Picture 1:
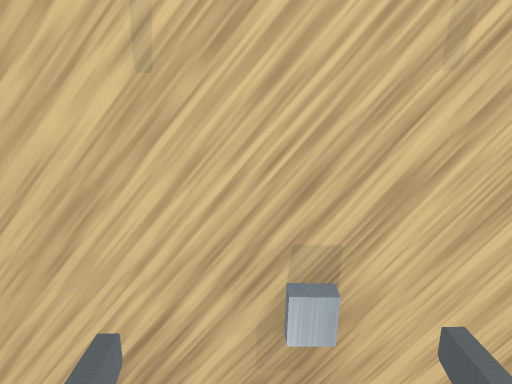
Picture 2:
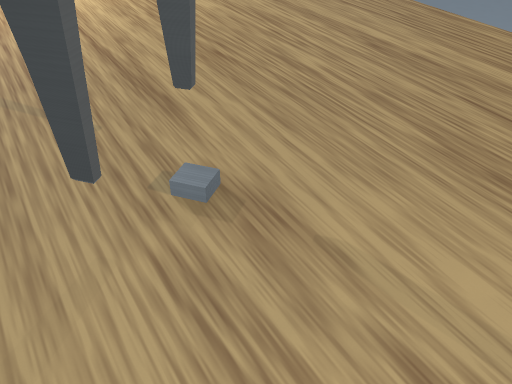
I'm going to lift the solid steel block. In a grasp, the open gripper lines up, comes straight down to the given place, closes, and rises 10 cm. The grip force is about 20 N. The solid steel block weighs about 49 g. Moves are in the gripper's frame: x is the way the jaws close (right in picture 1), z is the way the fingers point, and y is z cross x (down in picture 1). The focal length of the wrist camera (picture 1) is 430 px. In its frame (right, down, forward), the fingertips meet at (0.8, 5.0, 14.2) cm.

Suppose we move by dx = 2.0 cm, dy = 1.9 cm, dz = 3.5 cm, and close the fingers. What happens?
The fingers miss it, and close on air.

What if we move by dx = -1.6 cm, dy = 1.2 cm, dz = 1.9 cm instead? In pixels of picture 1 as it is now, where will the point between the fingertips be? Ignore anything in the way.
(233, 339)

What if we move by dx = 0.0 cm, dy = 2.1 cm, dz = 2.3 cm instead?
(276, 351)

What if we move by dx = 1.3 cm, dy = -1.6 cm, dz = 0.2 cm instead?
(320, 298)

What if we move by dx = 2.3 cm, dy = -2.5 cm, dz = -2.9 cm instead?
(385, 334)

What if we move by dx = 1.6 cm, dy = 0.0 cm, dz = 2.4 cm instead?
(319, 302)
